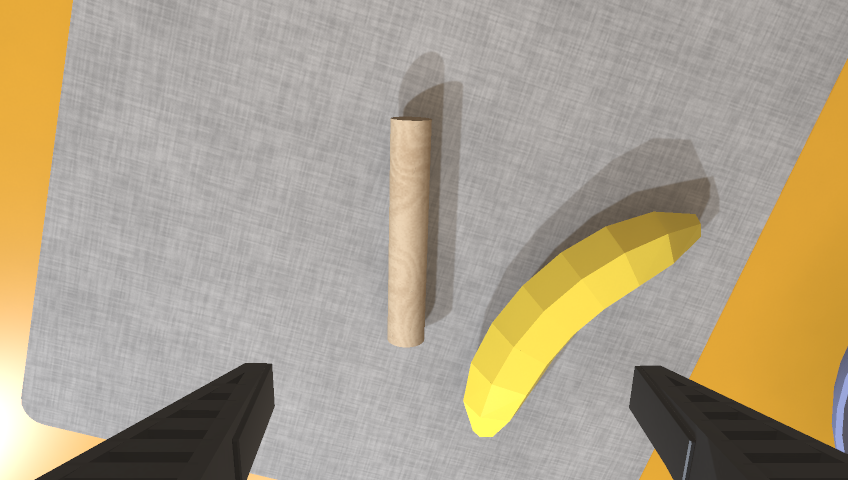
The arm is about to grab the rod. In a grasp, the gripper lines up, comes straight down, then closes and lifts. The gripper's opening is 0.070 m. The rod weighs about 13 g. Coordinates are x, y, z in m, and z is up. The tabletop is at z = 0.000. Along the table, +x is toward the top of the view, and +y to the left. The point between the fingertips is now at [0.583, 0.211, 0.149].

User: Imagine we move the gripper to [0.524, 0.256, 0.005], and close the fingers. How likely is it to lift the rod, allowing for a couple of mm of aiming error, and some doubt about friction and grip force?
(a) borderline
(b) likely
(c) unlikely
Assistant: c

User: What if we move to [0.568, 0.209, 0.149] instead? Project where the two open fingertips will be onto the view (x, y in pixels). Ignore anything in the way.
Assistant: [292, 451] and [635, 451]

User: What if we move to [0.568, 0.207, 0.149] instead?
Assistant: [302, 451] and [645, 451]

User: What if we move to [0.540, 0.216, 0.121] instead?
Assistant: [291, 473] and [558, 473]
